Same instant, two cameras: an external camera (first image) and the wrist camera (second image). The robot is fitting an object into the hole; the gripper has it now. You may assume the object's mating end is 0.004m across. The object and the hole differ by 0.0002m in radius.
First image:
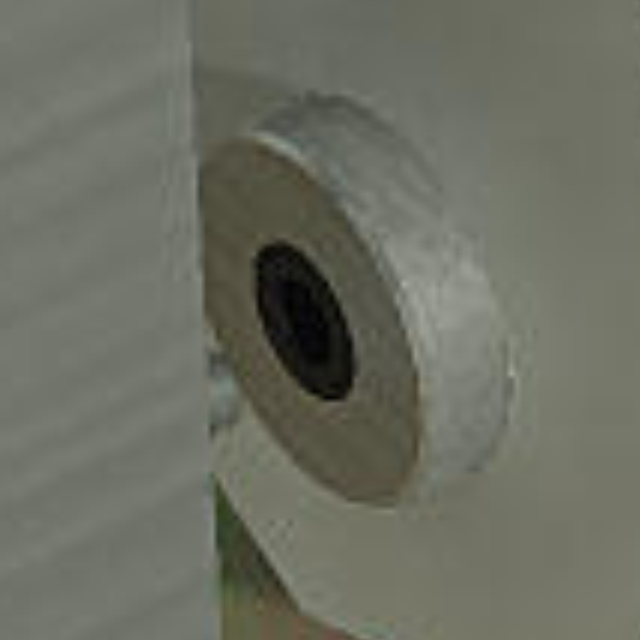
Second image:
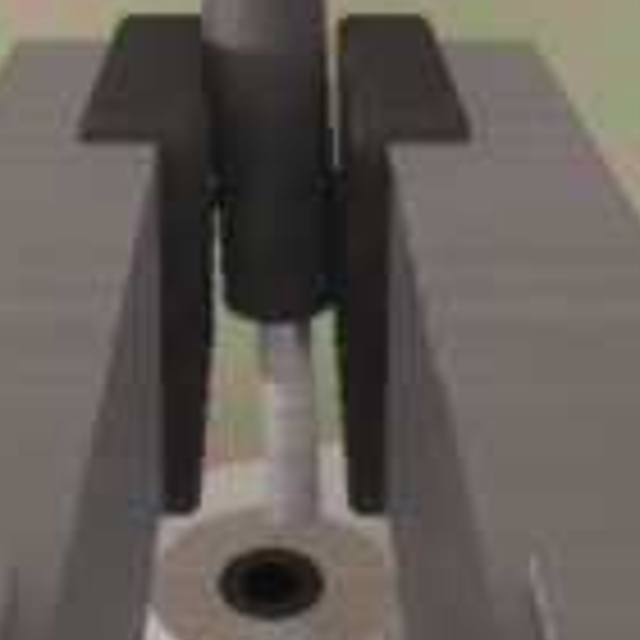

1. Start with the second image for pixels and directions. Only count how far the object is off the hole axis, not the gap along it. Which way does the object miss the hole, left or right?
right

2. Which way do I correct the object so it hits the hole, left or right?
left

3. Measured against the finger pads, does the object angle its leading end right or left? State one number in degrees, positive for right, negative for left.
3.3

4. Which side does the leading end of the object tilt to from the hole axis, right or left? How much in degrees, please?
Right, 3.1°

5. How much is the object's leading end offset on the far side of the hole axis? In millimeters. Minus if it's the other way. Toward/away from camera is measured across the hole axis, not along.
3.0

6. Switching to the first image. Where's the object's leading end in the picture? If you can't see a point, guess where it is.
[223, 380]

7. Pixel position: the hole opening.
[304, 322]

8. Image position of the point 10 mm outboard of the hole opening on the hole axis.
[121, 406]

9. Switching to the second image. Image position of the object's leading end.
[295, 517]

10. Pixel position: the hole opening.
[271, 582]

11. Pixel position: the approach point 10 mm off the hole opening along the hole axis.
[270, 459]

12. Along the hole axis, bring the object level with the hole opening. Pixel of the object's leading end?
[295, 555]

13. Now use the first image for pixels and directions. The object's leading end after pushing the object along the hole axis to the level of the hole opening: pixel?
[281, 353]
